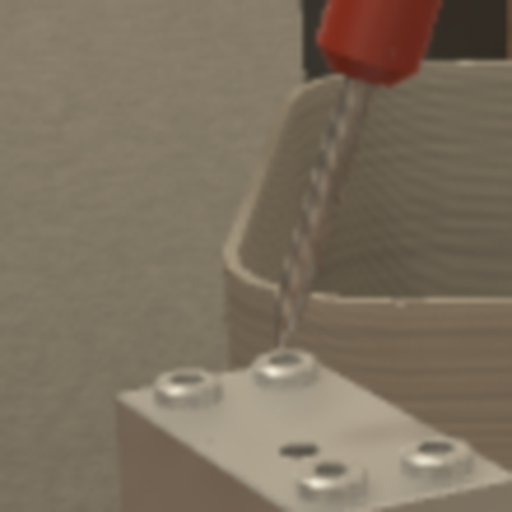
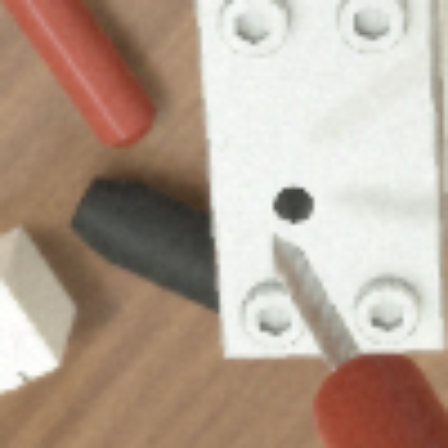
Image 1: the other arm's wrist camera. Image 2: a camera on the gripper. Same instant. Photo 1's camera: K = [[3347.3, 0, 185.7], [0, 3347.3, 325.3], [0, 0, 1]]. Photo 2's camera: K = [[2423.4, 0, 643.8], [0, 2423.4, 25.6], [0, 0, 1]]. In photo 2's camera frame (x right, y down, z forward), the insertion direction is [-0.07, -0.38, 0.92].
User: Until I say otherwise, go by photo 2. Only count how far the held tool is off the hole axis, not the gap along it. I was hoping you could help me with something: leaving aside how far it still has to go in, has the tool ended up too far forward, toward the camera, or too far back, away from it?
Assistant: forward
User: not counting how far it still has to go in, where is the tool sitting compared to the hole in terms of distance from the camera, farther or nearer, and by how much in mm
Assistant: nearer, 2 mm
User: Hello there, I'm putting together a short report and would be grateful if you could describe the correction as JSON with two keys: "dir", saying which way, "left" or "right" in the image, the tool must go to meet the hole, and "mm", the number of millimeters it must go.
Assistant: {"dir": "right", "mm": 1}
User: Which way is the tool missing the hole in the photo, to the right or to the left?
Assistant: It's missing it to the left.
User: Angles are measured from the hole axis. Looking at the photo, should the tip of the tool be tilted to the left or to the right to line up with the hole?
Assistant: To the right.
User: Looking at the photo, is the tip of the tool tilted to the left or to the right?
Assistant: To the left.
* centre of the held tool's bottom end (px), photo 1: (275, 350)
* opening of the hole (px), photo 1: (299, 450)
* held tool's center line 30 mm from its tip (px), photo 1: (370, 45)
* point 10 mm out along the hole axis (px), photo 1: (295, 349)
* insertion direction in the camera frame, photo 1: [0.05, 0.95, 0.30]
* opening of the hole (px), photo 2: (294, 204)
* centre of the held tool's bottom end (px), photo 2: (273, 235)
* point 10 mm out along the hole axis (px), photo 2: (287, 253)
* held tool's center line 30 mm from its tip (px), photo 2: (374, 409)
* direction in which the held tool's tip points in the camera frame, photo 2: [-0.40, -0.41, 0.82]
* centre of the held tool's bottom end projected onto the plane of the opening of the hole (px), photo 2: (281, 188)
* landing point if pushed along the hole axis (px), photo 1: (280, 447)
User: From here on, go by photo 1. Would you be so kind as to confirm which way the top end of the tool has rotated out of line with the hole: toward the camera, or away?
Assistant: Away
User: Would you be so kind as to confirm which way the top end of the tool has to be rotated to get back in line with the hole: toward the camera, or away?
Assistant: Toward
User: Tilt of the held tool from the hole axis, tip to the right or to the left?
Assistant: left
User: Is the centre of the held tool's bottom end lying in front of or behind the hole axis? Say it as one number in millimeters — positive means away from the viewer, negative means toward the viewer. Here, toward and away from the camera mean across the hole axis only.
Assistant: 1
